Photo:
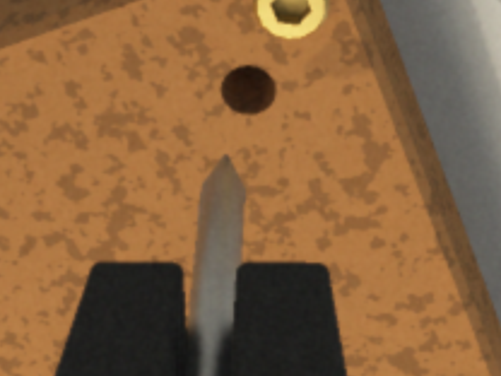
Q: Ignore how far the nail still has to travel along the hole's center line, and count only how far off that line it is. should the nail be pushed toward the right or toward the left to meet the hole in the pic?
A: toward the right
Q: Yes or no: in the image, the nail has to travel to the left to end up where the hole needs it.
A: No
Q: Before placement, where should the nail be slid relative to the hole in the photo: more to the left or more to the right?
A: It should be slid more to the right.
